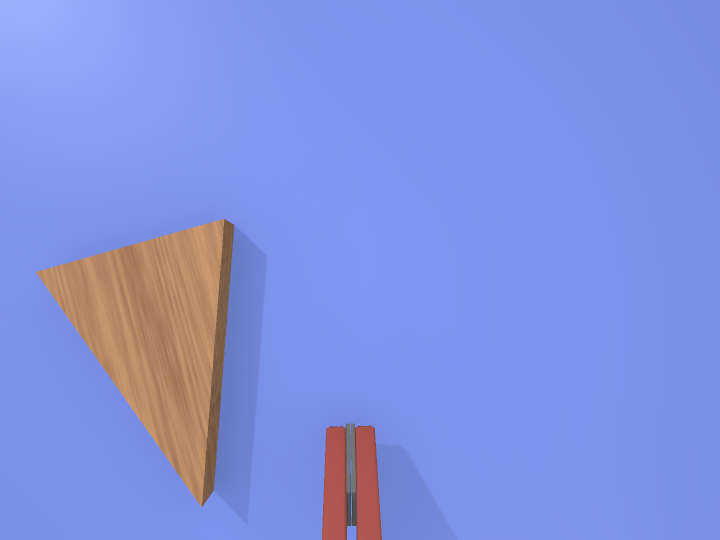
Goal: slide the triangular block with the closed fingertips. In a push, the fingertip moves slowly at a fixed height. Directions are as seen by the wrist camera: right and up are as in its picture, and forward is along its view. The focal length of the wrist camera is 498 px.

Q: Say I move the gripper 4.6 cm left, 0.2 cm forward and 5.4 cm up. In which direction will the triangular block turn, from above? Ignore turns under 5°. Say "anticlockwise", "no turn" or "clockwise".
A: anticlockwise
